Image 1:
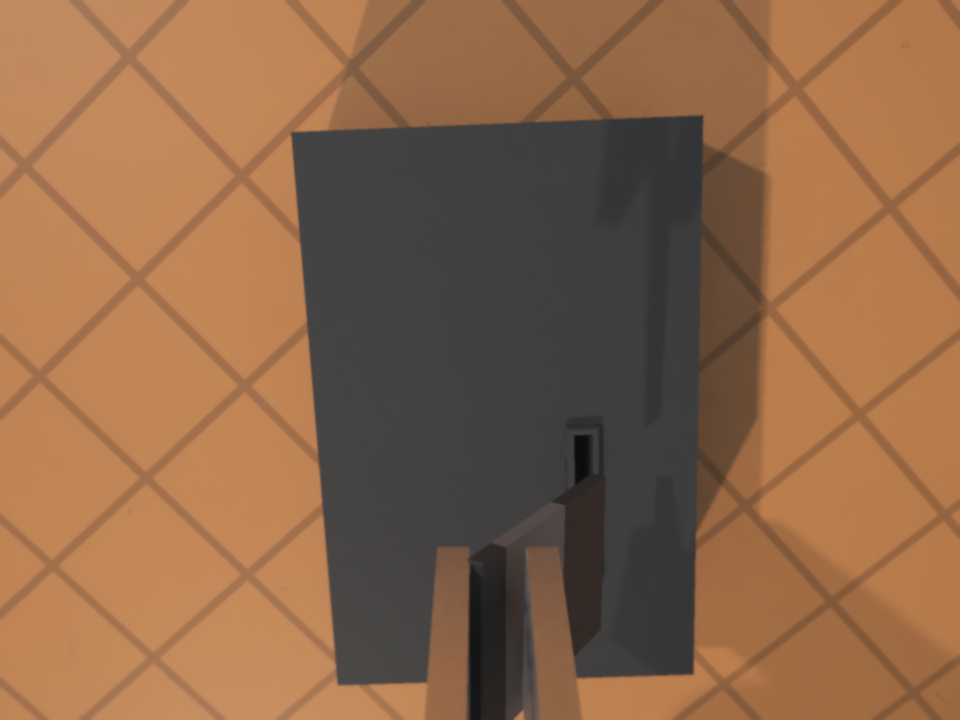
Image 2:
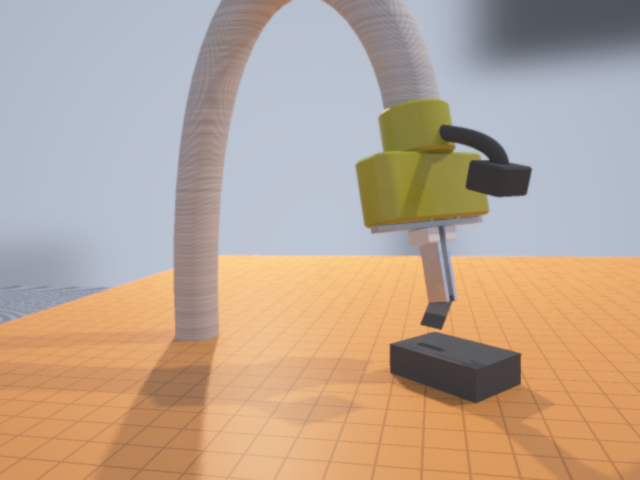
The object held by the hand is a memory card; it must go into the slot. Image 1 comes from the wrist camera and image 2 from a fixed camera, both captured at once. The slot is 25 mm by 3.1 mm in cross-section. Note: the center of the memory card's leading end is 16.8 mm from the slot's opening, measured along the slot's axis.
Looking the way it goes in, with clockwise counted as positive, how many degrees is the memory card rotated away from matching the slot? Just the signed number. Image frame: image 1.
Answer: +2
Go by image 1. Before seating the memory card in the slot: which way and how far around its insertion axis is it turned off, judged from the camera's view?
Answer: clockwise 2°
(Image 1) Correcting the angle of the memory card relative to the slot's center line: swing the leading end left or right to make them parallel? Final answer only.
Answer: left
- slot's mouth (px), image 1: [584, 507]
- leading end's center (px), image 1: [597, 552]
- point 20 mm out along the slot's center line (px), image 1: [600, 561]
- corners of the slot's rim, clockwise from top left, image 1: [573, 435], [592, 434], [594, 576], [576, 577]
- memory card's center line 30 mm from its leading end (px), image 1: [484, 649]
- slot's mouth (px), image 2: [430, 345]
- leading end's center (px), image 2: [430, 327]
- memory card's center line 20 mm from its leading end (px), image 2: [438, 306]
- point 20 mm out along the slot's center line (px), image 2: [430, 323]
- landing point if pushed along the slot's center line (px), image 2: [430, 345]
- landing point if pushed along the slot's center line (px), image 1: [584, 507]
